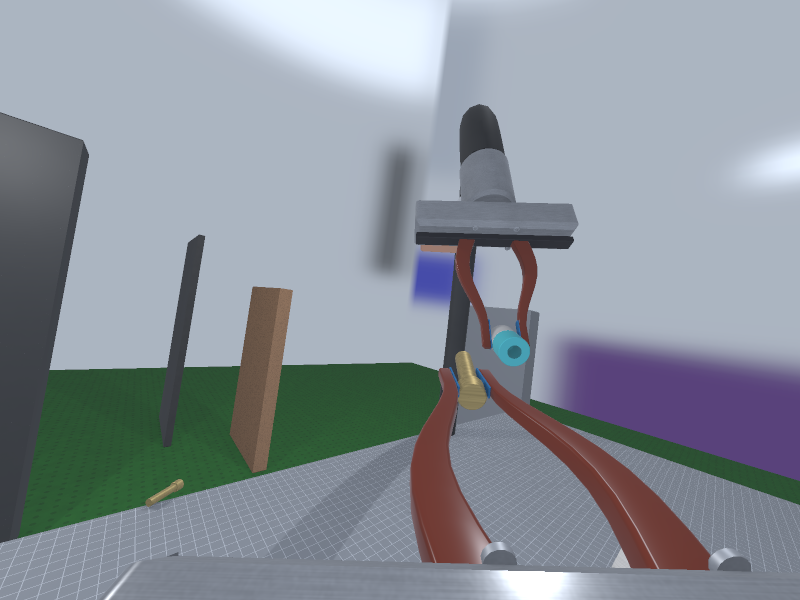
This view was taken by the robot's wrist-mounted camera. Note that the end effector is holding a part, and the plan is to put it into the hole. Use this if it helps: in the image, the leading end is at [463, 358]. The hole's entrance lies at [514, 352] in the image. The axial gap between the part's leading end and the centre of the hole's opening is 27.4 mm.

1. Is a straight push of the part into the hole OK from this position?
No. Swing the part's rear end 4° right and 2° toward the top of the picture, pivoting on its leading end. Shift the part 37.4 mm right and 6.0 mm toward the bottom of the picture. Then slide it straight in.
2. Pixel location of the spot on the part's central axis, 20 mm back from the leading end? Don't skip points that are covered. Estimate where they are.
[467, 375]
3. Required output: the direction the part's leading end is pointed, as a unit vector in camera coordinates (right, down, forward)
[0.11, -0.22, 0.97]
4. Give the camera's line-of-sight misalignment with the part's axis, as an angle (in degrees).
25
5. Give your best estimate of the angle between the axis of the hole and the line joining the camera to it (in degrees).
27
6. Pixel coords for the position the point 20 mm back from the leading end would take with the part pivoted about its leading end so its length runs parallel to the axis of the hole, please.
[469, 373]
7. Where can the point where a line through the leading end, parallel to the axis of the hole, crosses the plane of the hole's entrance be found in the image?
[456, 342]
